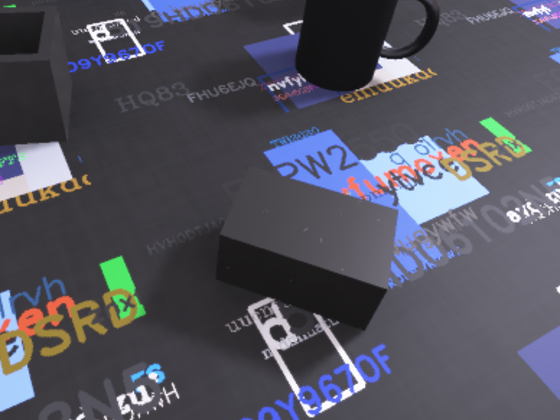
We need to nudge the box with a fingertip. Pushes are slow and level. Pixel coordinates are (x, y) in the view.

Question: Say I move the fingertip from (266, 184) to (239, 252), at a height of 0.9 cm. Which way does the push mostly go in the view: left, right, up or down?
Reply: down

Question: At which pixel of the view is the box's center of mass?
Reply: (305, 245)

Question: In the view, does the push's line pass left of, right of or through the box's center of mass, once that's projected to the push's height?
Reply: Left of it

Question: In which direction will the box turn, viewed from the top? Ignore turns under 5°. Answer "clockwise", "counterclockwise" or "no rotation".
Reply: counterclockwise
